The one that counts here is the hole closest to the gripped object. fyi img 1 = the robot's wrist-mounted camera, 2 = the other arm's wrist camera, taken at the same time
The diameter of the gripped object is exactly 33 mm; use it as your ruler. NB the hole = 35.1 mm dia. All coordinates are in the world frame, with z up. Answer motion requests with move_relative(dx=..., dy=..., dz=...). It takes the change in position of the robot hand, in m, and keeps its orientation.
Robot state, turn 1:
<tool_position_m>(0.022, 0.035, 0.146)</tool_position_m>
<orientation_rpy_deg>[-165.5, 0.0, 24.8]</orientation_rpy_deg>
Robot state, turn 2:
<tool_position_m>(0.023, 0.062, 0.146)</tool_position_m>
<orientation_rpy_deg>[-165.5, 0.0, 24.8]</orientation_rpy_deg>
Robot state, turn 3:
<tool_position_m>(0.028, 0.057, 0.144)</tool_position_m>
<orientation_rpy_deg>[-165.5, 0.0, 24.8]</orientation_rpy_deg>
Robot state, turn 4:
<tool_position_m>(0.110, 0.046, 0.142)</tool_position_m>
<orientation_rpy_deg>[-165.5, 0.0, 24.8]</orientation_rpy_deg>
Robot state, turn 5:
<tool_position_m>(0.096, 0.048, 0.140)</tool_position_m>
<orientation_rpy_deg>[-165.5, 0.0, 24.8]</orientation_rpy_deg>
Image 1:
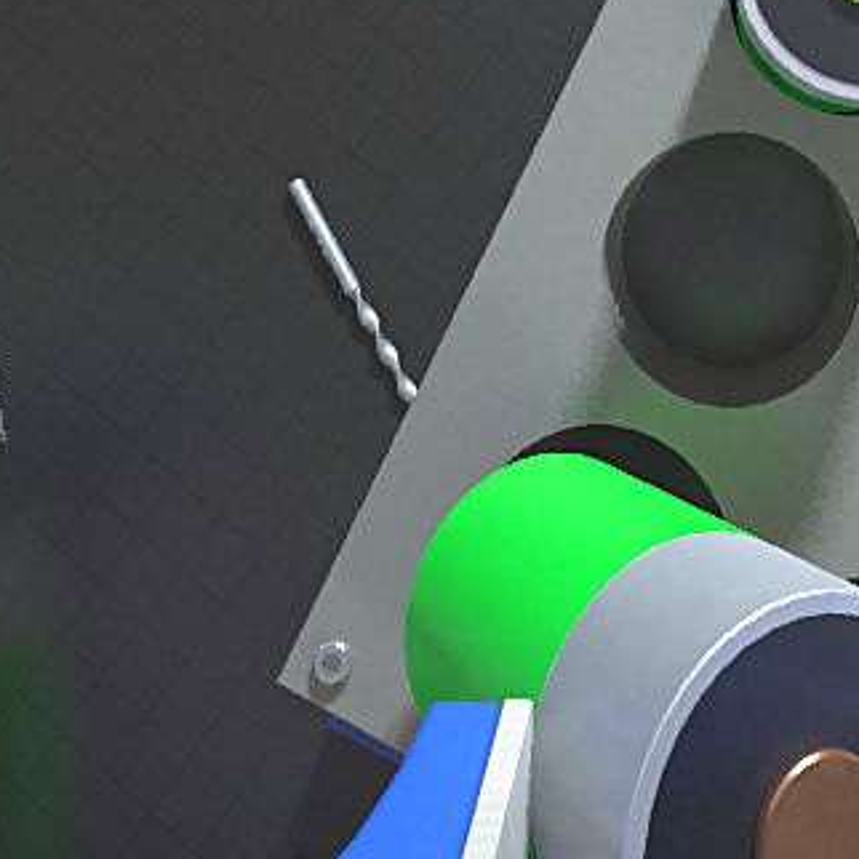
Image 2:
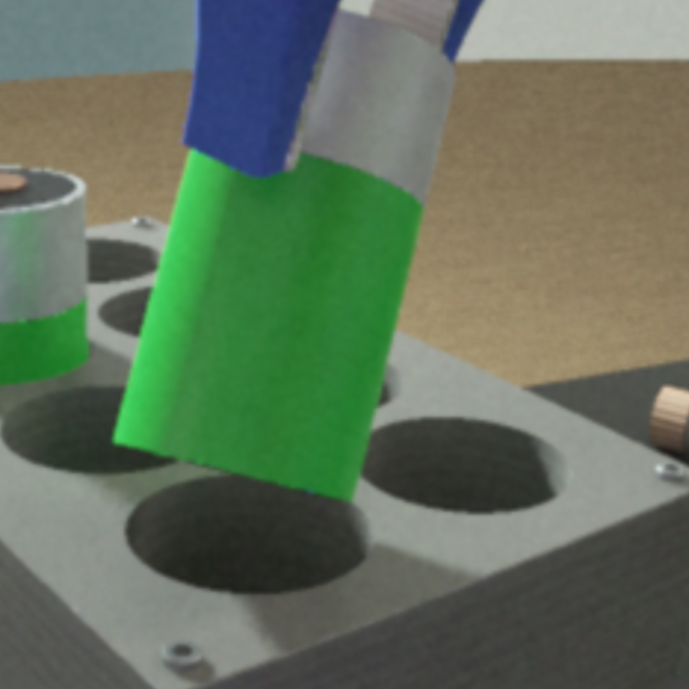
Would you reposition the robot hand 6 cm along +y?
move_relative(dx=0.000, dy=0.060, dz=0.000)

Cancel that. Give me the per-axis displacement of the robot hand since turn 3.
(0.068, -0.009, -0.004)
